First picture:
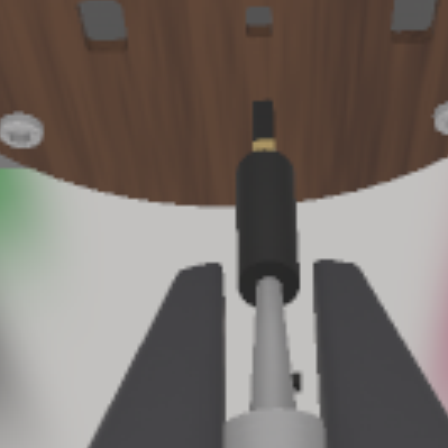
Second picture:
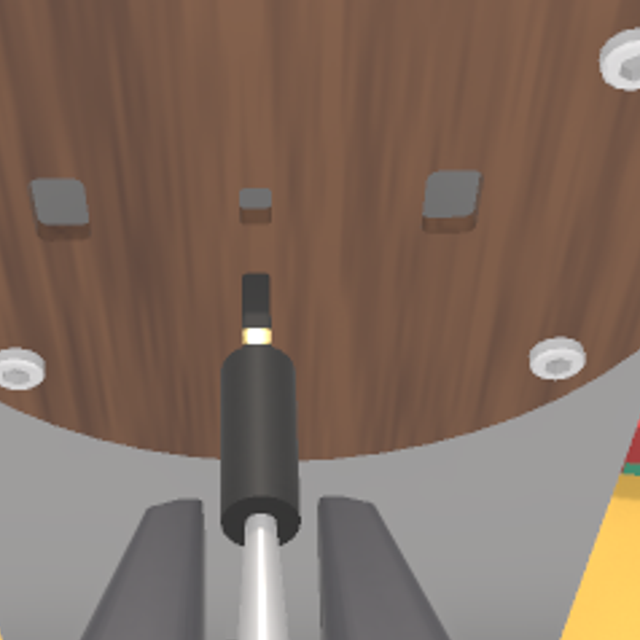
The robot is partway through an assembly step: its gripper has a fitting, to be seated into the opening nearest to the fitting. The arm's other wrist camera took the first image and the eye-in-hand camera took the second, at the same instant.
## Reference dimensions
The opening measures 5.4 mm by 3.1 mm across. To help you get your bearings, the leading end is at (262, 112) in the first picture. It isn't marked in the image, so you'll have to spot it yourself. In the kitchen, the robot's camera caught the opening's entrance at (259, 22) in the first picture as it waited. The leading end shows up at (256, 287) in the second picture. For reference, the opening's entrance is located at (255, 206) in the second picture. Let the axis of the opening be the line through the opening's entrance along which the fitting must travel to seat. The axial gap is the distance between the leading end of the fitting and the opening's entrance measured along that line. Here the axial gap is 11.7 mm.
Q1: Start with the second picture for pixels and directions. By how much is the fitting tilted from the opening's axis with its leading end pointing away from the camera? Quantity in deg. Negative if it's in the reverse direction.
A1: -2
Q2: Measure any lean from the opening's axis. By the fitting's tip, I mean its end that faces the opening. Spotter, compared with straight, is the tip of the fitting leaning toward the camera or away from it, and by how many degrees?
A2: Toward the camera, 2°
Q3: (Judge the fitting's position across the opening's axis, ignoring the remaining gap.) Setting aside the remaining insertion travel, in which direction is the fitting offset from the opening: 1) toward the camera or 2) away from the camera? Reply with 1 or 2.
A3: 1
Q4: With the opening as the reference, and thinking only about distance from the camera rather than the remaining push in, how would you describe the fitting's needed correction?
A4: Further from the camera
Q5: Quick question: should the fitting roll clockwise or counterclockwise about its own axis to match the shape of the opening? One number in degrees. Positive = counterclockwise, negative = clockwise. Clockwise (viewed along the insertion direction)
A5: 0
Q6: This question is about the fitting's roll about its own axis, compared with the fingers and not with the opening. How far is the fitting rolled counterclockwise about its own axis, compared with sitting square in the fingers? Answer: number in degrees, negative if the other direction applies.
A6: 0
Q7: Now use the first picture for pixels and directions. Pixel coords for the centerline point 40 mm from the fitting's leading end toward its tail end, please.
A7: (273, 434)
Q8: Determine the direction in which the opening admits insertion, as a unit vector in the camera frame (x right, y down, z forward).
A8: [-0.03, -0.85, 0.52]
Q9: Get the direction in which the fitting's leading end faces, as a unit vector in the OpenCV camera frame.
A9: [-0.03, -0.83, 0.56]
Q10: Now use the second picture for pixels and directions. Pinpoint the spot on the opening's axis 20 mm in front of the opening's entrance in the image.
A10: (259, 380)
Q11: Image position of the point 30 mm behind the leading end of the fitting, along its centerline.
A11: (262, 597)
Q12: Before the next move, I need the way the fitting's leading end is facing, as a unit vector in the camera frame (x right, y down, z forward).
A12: [-0.01, -0.85, 0.53]
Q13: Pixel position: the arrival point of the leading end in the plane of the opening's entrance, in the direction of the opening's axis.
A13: (254, 189)
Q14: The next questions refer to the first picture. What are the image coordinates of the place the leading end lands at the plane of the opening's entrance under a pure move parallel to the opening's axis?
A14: (260, 36)
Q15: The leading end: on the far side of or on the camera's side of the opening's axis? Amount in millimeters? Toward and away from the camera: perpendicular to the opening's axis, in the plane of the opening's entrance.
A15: far side, 2.6 mm
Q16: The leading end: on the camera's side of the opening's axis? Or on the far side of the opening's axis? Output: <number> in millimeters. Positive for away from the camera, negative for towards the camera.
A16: 2.6
